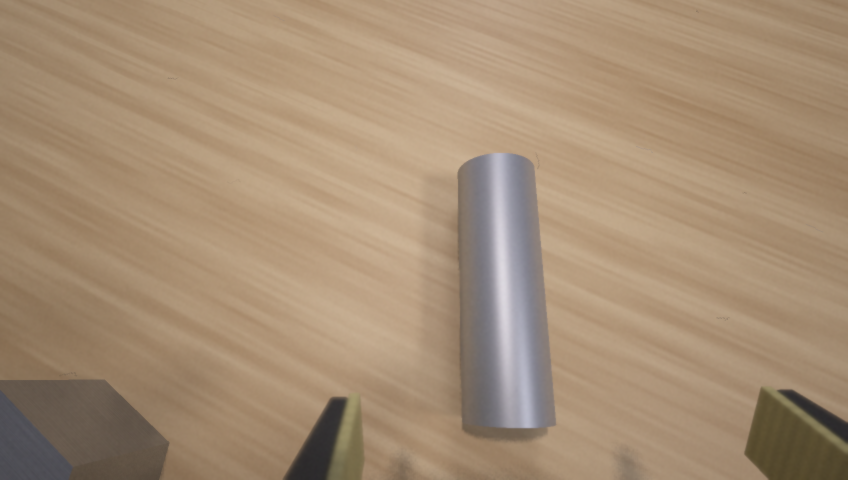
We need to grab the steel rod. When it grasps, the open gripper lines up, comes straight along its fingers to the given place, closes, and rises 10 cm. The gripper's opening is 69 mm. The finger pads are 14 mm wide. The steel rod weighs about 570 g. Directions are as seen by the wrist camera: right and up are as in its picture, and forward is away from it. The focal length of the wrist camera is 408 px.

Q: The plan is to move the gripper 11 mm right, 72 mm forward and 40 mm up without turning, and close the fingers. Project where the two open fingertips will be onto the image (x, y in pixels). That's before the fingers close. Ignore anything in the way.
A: (423, 219) and (617, 216)

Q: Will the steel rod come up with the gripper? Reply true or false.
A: false
